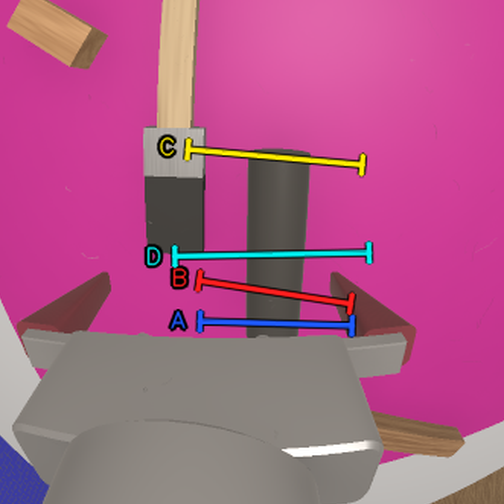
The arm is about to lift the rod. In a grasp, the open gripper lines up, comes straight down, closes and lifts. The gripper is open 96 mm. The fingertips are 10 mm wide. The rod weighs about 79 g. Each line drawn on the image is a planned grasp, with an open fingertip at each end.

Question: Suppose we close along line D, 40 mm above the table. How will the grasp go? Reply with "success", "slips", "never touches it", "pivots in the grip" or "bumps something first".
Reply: never touches it
